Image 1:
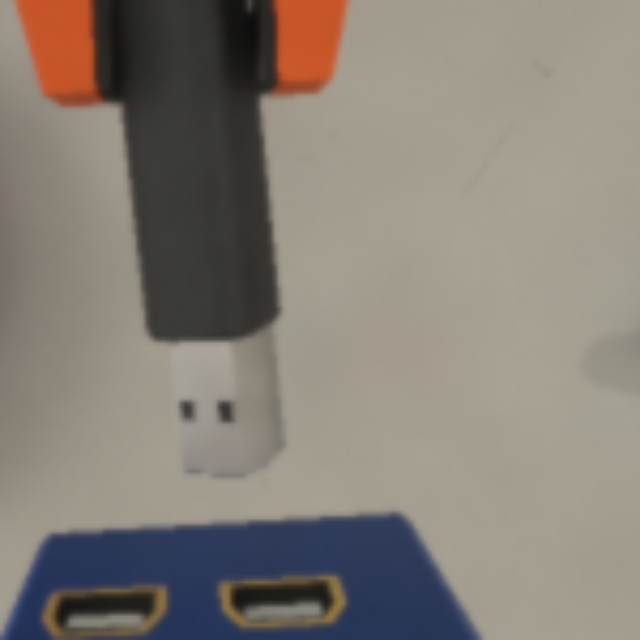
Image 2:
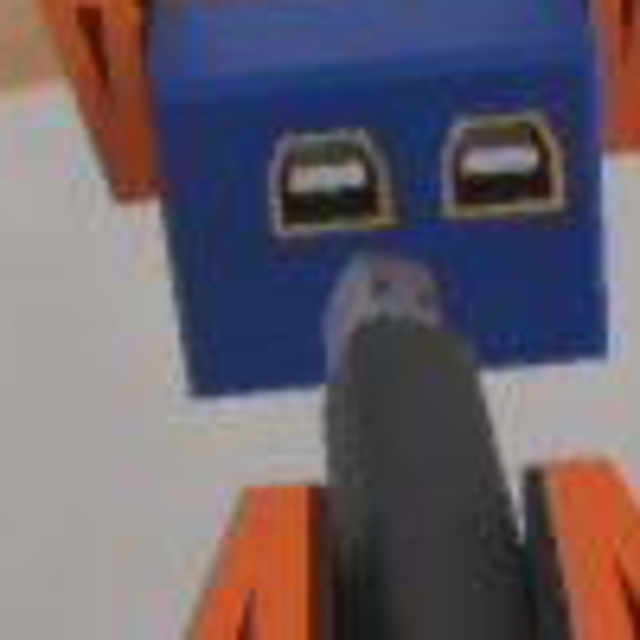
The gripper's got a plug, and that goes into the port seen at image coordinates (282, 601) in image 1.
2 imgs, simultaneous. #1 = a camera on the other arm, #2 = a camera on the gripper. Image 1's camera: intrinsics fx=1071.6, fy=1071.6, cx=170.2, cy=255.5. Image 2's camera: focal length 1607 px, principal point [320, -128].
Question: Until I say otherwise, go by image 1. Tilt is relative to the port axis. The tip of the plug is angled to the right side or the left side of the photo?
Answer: It is angled to the right side.

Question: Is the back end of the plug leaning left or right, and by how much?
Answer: Left, 2°

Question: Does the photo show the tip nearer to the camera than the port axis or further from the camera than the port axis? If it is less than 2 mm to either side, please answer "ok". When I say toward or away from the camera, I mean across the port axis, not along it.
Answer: Further

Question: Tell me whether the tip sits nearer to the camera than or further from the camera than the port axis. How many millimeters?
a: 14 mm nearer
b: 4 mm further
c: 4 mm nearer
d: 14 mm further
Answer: b

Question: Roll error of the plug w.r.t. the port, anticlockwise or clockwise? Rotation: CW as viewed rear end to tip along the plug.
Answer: Clockwise

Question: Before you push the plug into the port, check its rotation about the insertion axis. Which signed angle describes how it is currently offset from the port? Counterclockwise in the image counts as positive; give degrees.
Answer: -23°

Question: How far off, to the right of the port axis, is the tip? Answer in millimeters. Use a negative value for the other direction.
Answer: -4

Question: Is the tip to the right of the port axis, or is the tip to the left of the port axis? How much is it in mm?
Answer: Left, 4 mm

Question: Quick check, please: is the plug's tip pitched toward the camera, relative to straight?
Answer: No

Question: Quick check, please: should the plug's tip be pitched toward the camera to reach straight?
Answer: Yes
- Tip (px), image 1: [229, 461]
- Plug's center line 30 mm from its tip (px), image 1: [193, 120]
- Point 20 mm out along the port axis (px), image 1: [267, 369]
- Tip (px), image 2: [382, 293]
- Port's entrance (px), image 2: [328, 182]
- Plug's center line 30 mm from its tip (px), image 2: [426, 550]
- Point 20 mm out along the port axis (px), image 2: [336, 321]
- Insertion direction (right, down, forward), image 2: [-0.03, -0.35, 0.94]
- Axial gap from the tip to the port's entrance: 11 mm
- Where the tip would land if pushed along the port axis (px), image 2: [374, 218]
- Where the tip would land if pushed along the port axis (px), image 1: [237, 585]

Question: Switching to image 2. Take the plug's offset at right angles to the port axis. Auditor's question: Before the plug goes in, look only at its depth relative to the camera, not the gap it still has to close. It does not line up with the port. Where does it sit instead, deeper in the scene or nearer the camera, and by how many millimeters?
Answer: Deeper in the scene, 4 mm

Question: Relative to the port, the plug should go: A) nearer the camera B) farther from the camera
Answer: A
